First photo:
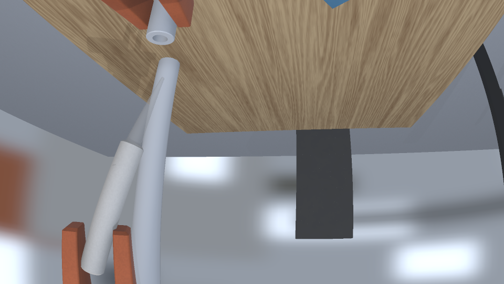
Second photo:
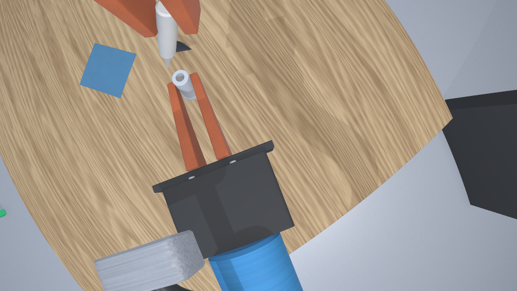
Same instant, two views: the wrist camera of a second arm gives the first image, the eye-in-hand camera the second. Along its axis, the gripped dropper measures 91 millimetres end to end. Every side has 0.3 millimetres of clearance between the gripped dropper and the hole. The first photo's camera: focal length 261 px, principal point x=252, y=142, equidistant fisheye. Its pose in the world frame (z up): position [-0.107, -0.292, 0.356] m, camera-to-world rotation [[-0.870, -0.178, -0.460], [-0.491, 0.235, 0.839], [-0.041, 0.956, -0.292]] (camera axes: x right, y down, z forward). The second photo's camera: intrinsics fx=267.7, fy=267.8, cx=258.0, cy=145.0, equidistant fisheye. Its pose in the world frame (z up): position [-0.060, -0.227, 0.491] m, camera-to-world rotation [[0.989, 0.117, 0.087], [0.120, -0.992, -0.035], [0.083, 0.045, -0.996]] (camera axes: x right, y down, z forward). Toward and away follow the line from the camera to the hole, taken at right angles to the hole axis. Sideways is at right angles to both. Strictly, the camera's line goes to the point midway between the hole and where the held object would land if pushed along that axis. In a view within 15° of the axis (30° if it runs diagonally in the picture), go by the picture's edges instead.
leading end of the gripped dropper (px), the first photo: x=163, y=77
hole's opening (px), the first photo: x=160, y=38
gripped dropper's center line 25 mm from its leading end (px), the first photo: x=140, y=125
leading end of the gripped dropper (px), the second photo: x=167, y=67
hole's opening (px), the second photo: x=179, y=77
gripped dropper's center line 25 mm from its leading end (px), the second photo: x=167, y=56
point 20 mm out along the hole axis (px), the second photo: x=172, y=68
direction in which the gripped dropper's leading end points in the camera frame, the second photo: [-0.31, 0.02, 0.95]
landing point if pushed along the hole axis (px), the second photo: x=175, y=76
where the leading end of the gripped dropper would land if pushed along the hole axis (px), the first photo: x=168, y=40
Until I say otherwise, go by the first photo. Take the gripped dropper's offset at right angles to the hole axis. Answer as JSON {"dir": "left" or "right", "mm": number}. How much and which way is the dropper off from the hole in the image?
{"dir": "right", "mm": 4.4}
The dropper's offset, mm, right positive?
4.4 mm
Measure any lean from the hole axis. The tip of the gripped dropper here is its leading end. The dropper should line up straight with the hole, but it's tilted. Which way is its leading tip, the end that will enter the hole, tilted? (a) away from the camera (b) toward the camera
a
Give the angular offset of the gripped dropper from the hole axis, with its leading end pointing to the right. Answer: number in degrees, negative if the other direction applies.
17.9
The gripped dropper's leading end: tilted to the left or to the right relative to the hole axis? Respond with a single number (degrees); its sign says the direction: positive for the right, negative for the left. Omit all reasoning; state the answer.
17.9
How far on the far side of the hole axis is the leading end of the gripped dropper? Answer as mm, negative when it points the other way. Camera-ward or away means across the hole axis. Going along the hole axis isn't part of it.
1.0
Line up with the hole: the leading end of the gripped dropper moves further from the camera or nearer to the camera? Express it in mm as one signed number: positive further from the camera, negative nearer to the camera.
-1.0
